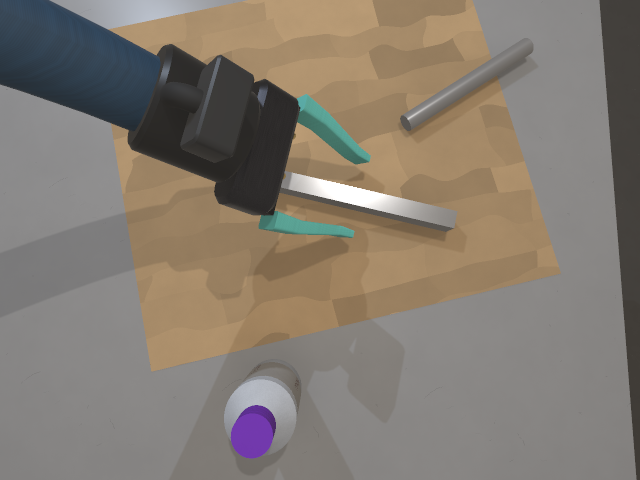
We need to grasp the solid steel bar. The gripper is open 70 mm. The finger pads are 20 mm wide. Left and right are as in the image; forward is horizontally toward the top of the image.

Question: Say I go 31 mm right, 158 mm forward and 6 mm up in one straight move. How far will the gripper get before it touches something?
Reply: About 27 mm
